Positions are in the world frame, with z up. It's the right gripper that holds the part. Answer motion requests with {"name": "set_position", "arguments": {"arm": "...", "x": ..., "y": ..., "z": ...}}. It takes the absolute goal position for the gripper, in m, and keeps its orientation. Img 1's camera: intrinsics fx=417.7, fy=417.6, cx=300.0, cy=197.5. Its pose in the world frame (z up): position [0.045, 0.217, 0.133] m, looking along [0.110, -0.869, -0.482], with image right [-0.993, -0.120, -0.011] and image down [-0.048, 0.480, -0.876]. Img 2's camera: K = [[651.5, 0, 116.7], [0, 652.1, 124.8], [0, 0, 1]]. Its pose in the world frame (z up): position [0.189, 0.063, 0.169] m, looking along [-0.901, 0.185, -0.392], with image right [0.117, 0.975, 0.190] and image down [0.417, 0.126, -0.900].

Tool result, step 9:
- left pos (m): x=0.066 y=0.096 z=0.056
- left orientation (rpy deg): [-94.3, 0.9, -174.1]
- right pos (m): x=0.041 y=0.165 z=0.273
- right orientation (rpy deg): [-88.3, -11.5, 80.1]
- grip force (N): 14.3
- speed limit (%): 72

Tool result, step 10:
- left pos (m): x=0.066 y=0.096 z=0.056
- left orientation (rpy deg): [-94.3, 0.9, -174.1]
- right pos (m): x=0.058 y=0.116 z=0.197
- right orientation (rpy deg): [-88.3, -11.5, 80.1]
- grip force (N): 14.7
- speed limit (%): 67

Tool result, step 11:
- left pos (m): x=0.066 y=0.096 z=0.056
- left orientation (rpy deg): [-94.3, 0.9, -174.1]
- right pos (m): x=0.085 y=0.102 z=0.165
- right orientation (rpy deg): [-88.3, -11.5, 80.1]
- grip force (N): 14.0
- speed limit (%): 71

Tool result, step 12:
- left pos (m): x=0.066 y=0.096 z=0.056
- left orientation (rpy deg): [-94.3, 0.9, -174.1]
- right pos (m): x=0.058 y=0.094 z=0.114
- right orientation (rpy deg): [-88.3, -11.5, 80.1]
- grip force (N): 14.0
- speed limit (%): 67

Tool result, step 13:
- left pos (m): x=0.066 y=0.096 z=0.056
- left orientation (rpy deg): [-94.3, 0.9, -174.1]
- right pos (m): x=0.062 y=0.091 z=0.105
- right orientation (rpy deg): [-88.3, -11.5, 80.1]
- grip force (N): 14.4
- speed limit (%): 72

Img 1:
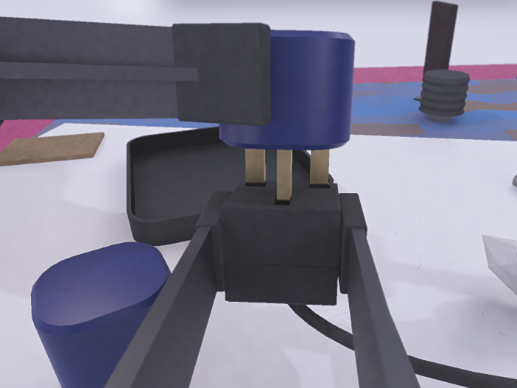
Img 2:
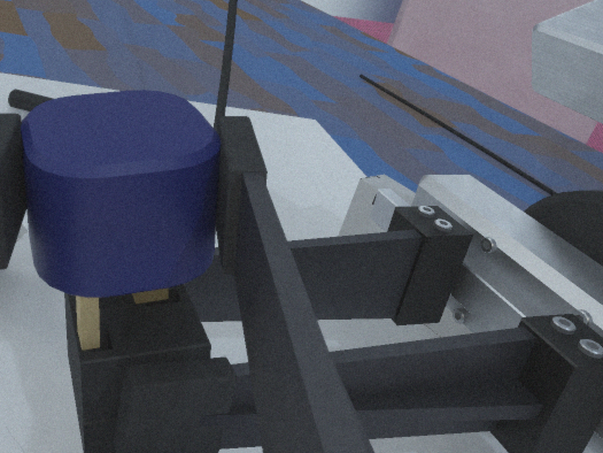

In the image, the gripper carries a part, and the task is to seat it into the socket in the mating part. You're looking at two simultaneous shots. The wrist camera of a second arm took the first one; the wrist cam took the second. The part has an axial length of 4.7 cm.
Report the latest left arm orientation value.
[-94.3, 0.9, -174.1]

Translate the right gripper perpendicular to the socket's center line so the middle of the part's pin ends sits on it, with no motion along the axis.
{"name": "set_position", "arguments": {"arm": "right", "x": 0.062, "y": 0.094, "z": 0.106}}

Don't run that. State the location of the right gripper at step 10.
x=0.058 y=0.116 z=0.197
